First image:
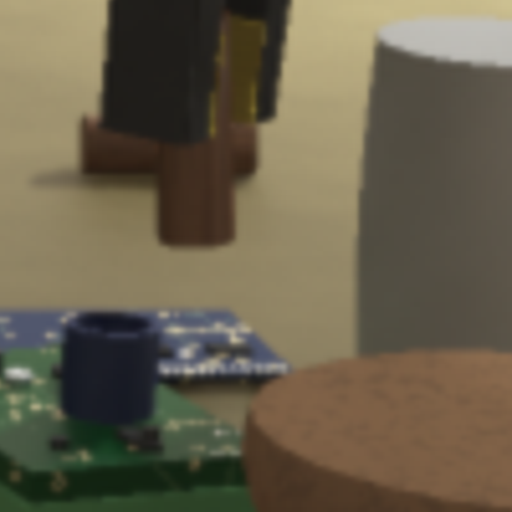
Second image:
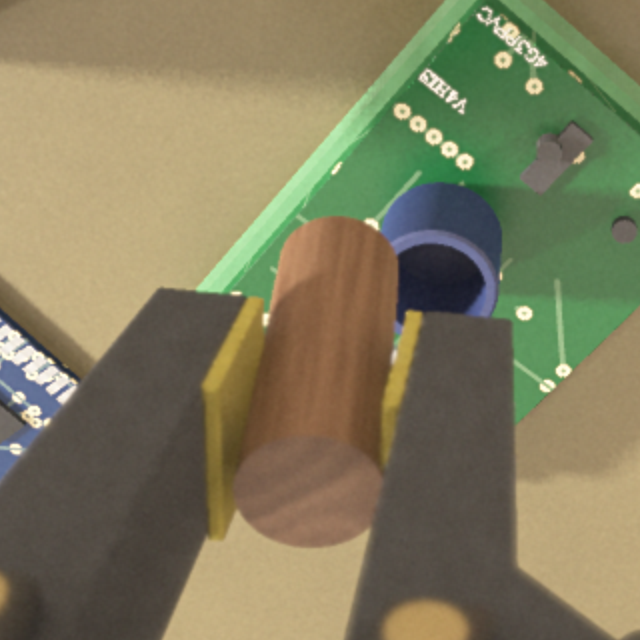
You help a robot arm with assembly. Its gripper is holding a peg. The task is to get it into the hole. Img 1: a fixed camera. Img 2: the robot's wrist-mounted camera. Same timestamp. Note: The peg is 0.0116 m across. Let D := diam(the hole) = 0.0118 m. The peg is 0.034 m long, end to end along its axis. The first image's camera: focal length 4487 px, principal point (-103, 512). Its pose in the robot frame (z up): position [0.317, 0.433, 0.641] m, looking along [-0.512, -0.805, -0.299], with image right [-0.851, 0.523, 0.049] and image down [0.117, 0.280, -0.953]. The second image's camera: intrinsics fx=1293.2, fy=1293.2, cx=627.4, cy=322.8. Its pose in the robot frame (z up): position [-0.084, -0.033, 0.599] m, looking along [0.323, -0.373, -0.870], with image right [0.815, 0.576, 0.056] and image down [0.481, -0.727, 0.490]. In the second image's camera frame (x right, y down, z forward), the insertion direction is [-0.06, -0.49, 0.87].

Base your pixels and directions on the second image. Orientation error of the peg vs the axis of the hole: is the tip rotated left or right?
Left

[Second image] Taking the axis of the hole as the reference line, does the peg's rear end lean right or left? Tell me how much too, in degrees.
5° right

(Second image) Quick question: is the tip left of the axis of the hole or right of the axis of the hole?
Left

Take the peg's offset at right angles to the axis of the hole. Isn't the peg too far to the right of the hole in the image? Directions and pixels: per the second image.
No

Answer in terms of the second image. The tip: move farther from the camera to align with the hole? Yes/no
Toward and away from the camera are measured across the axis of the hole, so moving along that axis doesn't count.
Yes

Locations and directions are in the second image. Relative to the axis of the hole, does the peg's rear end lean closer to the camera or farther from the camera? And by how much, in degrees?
3° farther

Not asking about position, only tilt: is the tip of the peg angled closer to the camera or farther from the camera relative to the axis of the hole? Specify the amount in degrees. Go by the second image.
3° closer
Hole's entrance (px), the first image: (112, 322)
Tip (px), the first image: (196, 238)
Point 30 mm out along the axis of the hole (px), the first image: (125, 125)
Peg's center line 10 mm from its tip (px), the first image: (194, 173)
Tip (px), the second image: (339, 266)
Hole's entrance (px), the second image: (433, 290)
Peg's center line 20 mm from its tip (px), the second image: (324, 385)
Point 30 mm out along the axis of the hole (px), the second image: (409, 442)
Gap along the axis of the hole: 13 mm
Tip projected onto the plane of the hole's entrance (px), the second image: (355, 214)
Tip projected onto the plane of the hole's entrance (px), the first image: (190, 320)

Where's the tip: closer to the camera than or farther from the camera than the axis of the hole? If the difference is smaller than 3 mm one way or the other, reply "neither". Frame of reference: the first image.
Farther

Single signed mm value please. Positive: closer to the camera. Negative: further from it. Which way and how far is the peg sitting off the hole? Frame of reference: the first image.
-4
